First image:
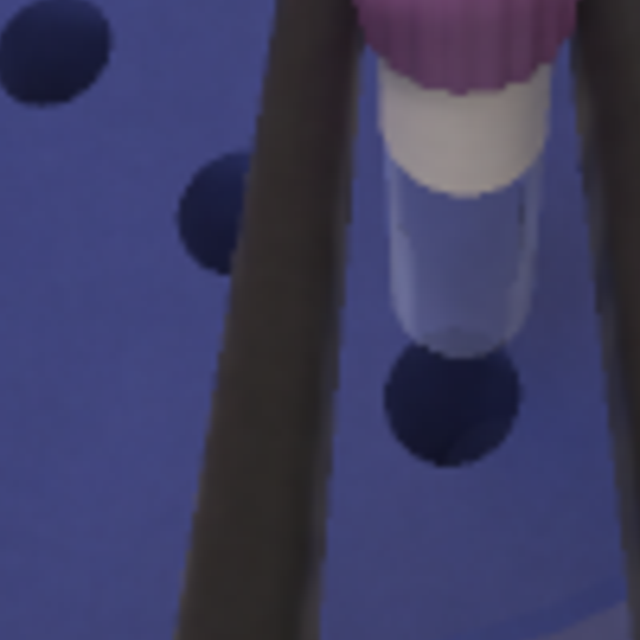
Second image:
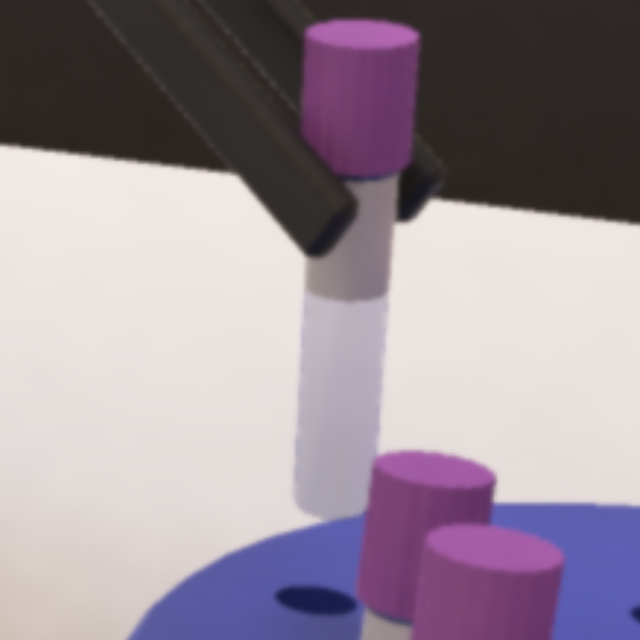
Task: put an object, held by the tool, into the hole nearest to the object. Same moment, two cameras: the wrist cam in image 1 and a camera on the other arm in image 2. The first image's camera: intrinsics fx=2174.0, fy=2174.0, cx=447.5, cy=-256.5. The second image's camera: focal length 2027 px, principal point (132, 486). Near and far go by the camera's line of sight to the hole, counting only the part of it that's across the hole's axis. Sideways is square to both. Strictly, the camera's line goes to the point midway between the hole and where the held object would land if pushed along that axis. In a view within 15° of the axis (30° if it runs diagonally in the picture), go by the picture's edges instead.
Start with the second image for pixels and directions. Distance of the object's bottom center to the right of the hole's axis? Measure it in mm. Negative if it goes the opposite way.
+0.6
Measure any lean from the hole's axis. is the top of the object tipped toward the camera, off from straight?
yes
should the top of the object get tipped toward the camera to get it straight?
no
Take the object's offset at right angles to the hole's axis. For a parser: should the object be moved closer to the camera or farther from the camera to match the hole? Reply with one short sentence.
It should be moved farther from the camera.
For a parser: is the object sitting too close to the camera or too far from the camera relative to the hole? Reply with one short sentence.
It is too close to the camera.
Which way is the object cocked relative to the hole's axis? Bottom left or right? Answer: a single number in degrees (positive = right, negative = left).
+3.2
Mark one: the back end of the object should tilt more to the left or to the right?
right
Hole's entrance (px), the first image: (452, 395)
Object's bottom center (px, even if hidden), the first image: (462, 294)
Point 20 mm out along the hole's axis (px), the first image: (402, 312)
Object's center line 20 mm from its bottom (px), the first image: (463, 175)
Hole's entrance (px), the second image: (316, 600)
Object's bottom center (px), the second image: (333, 503)
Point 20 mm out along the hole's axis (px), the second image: (335, 448)
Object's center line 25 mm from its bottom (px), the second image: (345, 312)
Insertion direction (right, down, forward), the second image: [-0.09, 0.95, 0.30]
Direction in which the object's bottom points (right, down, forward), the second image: [-0.01, 0.89, 0.45]
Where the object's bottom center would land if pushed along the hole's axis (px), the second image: (319, 612)
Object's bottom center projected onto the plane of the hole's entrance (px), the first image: (493, 354)
